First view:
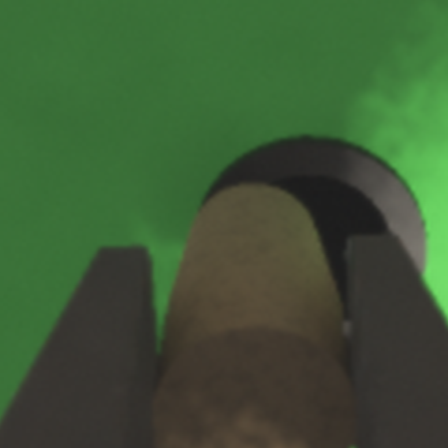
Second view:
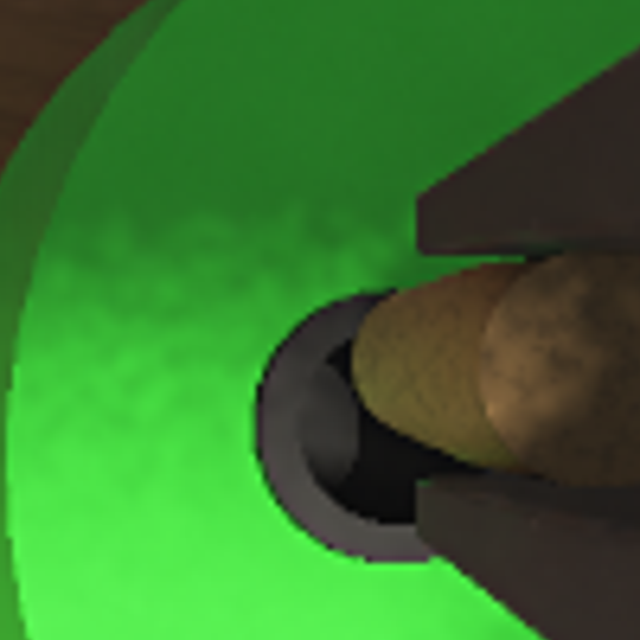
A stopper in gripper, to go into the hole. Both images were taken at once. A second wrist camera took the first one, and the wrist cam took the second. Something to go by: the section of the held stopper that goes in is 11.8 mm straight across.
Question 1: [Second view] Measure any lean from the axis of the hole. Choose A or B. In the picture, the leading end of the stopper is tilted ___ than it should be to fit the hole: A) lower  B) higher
B

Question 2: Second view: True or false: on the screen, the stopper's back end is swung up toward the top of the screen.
False

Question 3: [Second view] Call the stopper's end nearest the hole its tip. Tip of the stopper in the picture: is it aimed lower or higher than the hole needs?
higher

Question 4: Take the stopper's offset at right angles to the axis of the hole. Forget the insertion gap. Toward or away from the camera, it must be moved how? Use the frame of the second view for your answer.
Toward the camera

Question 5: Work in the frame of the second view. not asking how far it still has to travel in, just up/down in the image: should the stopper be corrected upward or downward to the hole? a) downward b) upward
a

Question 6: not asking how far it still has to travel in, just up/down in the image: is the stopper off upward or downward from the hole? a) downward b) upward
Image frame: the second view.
b
